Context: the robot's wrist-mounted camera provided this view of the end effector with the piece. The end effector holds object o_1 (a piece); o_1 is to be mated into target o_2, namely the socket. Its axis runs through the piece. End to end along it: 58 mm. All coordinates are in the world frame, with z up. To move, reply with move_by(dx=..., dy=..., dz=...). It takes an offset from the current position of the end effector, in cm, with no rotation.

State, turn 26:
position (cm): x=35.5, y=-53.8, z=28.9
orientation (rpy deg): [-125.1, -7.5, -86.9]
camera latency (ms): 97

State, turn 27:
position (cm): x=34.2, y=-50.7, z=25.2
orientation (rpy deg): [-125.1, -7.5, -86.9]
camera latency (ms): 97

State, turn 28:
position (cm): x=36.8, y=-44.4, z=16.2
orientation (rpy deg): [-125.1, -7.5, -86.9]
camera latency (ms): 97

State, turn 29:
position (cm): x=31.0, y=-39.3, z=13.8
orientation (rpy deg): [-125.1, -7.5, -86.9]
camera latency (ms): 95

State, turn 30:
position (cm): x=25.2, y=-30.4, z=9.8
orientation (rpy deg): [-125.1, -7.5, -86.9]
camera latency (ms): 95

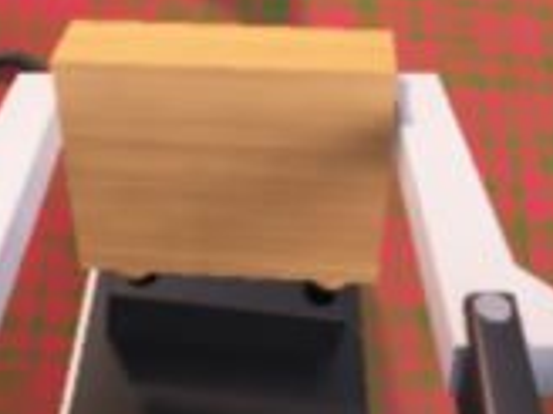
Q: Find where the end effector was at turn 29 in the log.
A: x=31.0, y=-39.3, z=13.8
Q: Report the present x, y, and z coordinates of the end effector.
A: x=25.2, y=-30.4, z=9.8
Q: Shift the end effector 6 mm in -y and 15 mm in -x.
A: move_by(dx=-1.5, dy=-0.6, dz=0.0)
